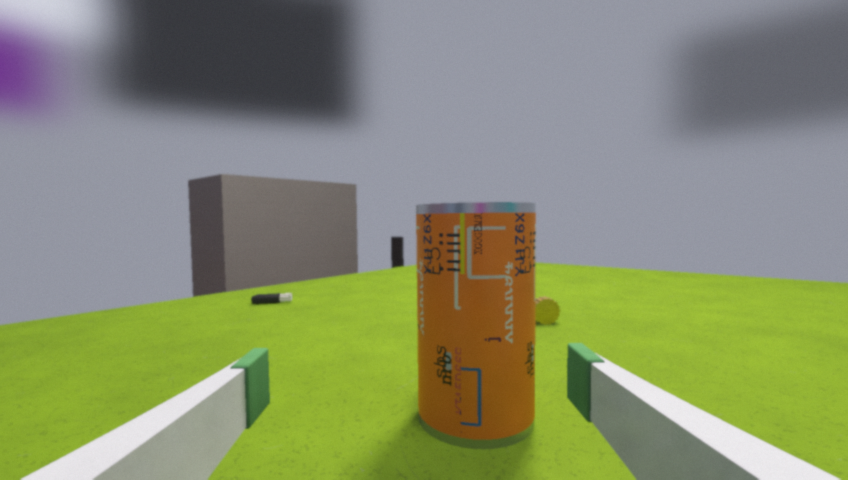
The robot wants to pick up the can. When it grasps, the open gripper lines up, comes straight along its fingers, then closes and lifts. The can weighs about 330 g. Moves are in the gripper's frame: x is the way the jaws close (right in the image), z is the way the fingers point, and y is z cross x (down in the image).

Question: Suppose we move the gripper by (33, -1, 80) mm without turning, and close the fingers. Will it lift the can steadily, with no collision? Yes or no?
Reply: Yes

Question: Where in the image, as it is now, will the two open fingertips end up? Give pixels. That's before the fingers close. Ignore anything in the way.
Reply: (384, 314) and (571, 312)

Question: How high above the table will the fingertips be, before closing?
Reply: 62 mm

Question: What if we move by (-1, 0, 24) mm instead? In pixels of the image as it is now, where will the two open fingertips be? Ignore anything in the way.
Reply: (288, 352) and (542, 348)

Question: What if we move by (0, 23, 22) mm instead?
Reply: (291, 410) and (545, 405)

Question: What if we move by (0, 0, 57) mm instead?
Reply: (312, 329) and (523, 326)

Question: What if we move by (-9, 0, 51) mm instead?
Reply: (290, 333) and (507, 329)

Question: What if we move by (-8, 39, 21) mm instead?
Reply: (272, 450) and (526, 445)

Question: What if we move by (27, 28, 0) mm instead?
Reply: (350, 452) and (642, 446)

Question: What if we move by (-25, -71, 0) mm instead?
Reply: (188, 168) and (495, 165)

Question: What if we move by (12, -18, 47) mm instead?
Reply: (331, 297) and (554, 294)
